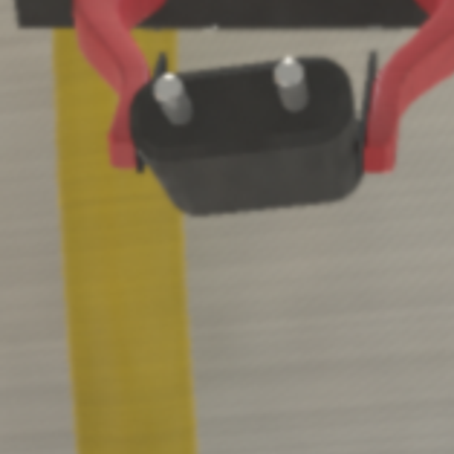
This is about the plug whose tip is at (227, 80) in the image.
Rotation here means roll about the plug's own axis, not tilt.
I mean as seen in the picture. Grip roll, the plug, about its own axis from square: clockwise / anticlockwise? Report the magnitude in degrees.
Anticlockwise, 7.7°
